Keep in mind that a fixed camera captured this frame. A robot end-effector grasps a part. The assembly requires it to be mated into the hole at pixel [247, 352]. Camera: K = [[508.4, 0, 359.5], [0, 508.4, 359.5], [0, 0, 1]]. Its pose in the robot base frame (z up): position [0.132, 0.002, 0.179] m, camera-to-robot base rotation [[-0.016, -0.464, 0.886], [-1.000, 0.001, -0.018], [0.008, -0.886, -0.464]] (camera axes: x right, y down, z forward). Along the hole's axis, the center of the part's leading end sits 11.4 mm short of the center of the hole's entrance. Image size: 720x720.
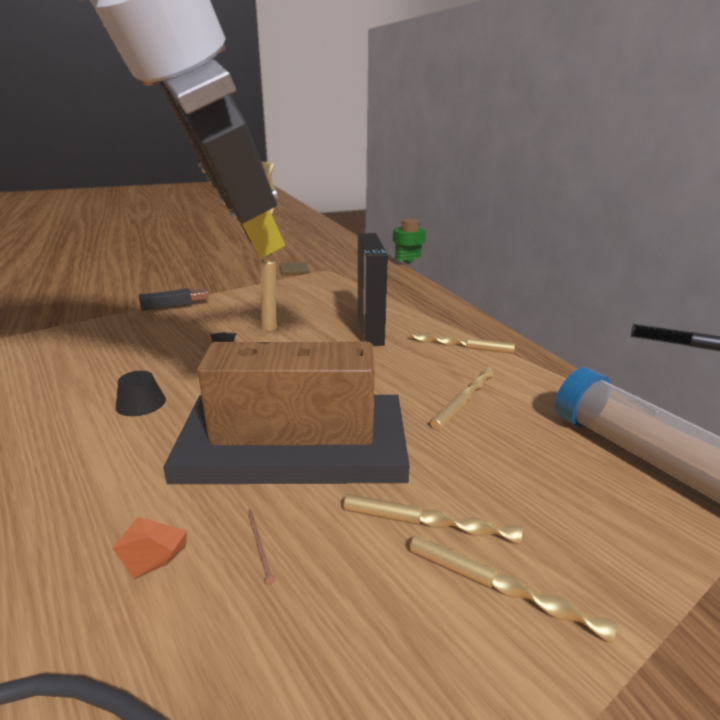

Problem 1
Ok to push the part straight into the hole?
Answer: Not yet. Swing the part's tail end 4 deg left, pivoting on its lower end. Move the part 12.1 mm left and 2.0 mm closer to the camera. Then push it straight in.
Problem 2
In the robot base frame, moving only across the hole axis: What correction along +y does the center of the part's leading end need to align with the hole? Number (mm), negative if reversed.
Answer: 11.4
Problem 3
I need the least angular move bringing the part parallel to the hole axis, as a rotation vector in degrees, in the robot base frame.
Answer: [-4, -1, 0]
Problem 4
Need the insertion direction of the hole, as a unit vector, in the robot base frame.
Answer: [0.00, 0.00, -1.00]
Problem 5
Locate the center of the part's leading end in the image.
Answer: (268, 329)
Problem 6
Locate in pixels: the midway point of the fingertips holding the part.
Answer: (265, 240)
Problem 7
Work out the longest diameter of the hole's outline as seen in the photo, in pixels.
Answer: 19 px
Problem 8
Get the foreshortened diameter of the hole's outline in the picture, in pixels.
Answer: 8 px
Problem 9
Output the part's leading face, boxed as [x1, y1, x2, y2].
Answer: [263, 327, 274, 331]
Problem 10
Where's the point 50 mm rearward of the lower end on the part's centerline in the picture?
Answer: (268, 234)
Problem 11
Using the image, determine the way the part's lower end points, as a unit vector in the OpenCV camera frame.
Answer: [-0.07, 0.90, 0.44]
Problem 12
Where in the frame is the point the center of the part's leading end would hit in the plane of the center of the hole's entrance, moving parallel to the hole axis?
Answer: (270, 348)
